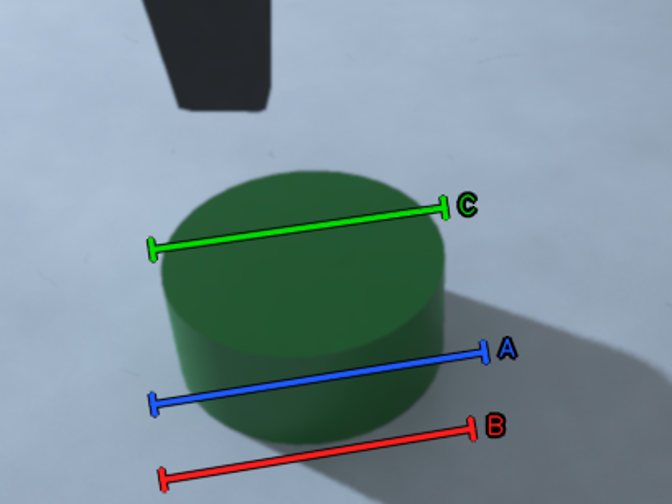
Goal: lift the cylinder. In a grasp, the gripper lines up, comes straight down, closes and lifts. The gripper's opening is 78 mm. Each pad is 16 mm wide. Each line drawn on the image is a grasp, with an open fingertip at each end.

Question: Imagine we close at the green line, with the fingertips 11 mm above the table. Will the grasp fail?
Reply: Yes
